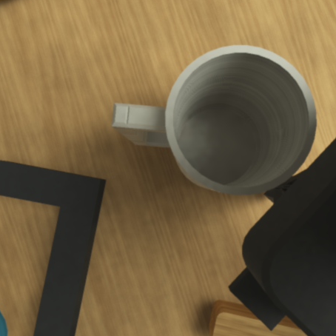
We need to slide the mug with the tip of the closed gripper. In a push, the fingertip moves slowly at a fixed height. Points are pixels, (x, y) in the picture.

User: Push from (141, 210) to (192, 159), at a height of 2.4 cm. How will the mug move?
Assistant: It slides along with almost no turn.
